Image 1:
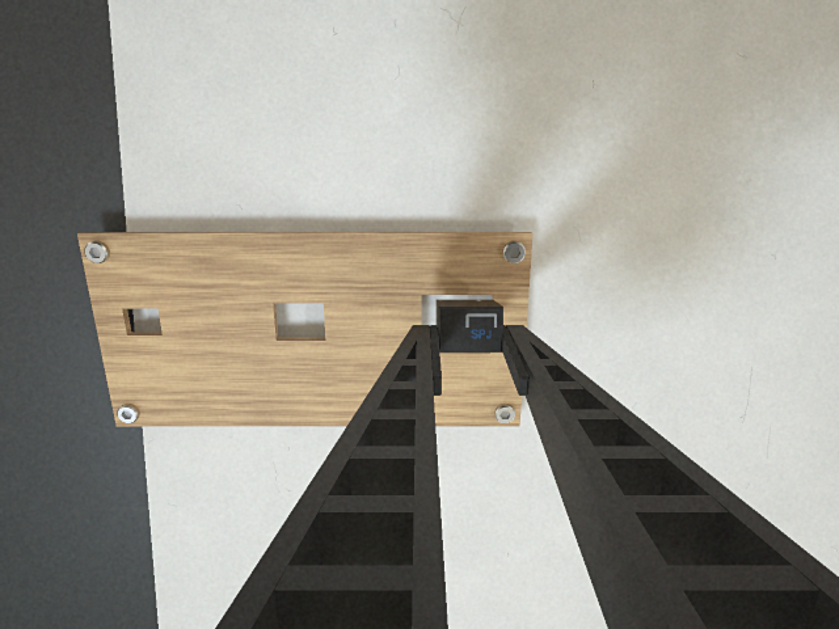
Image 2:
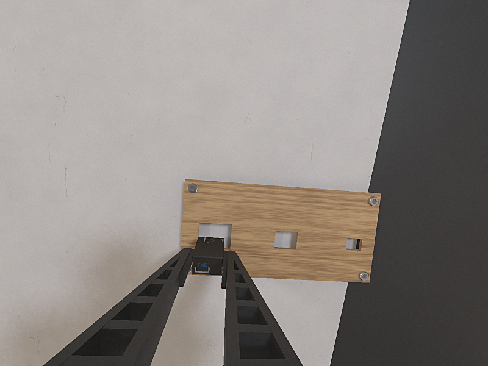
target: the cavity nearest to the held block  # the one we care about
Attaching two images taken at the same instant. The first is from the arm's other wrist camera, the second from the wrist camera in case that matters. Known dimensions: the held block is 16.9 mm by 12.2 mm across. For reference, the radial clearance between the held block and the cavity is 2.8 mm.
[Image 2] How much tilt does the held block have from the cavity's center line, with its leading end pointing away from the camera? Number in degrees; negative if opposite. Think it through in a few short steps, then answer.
If it were straight, the held block would be seen about 21° from end-on
It's seen about 32° from end-on
Its tail end leans 32 - 21 = 11° away from the camera, so its leading end points towards the camera
So: -11
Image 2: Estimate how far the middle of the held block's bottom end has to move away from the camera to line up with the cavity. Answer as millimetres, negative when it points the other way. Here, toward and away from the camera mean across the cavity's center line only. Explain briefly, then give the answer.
Image 2: leading end at (211, 245), cavity at (214, 236)
Image 1: leading end at (464, 319), cavity at (456, 322)
Let g be the gap along the axis, d the offset away from image 2's camera, and s the offset to the right in image 2
s ≈ -1.1 mm
In image 2 it looks 5.9 mm out along the axis: 0.32 g + 0.95 d + 0.01 s = 5.9
In image 1 it looks -0.4 mm out along the axis: 0.34 g - 0.89 d - 0.31 s = -0.4
Solving: g = 7.5 mm, d = 3.7 mm
So: -3.7
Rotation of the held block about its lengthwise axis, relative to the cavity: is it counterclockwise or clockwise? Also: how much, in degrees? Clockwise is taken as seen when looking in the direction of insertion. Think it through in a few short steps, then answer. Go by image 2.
Across its leading end, its midline runs from (198, 244) to (223, 245)
Matched to the cavity, that would run from (198, 244) to (223, 245)
So it's rolled about 0°
So: 0 deg
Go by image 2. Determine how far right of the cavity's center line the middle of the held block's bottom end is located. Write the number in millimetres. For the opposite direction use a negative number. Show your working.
Leading end at (211, 245), cavity at (214, 236)
Gap along the axis ≈ 7.5 mm
Pushed straight in, it lands at (211, 241)
Its miss has a component of 1.7 px left
Scale that way ≈ 1.47 px/mm
Offset = 1.7 / 1.47 = 1.2 mm
So: -1.2
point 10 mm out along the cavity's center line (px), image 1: (458, 333)
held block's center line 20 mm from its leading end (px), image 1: (470, 329)
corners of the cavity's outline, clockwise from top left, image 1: (421, 295), (493, 295), (491, 348), (421, 348)
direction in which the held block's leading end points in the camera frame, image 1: [0.00, -0.12, 0.99]
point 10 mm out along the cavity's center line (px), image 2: (213, 241)
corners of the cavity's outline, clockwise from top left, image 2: (198, 222), (232, 224), (230, 249), (197, 248)
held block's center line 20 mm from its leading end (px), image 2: (207, 264)
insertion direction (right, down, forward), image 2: [-0.06, -0.09, 0.99]
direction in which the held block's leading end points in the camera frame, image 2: [-0.04, -0.29, 0.96]
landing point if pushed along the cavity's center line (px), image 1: (462, 311)
